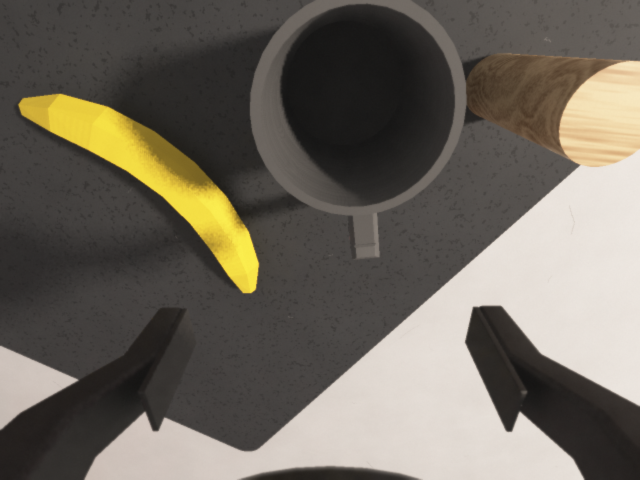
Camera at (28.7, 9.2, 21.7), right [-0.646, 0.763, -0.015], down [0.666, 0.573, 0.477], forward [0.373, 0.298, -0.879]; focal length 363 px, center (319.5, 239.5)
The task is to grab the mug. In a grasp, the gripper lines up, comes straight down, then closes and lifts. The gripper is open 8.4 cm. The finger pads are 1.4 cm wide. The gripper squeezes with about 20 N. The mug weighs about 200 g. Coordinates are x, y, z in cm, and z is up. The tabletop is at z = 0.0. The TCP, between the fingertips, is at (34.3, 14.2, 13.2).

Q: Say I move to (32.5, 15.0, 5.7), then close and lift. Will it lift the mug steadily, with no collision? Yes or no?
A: Yes
